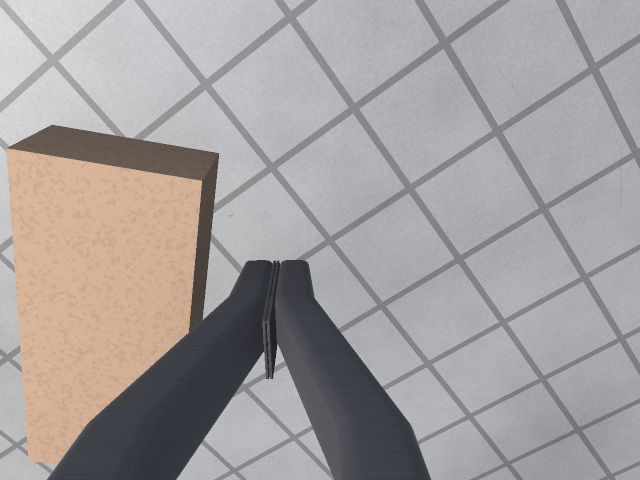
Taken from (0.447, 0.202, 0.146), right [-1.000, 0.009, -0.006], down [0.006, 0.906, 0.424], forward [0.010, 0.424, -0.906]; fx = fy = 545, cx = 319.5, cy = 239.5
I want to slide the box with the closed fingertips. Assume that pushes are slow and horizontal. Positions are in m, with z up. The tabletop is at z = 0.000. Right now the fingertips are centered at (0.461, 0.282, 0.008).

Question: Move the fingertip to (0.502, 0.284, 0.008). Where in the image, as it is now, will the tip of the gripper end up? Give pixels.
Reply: (138, 292)

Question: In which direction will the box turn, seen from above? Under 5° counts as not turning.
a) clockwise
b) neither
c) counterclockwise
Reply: c
